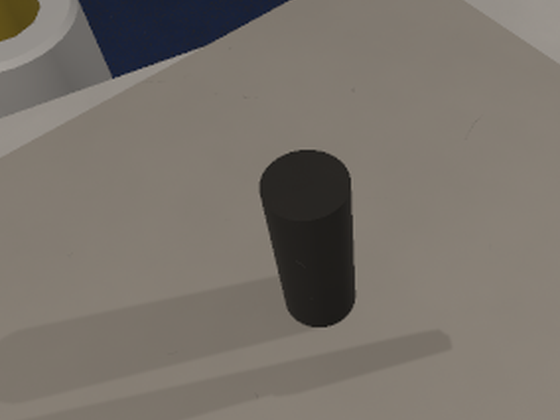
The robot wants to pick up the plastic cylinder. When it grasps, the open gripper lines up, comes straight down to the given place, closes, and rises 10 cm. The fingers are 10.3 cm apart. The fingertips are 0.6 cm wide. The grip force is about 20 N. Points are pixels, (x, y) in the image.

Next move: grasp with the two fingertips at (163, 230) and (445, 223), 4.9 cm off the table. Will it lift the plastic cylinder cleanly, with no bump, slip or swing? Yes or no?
Yes
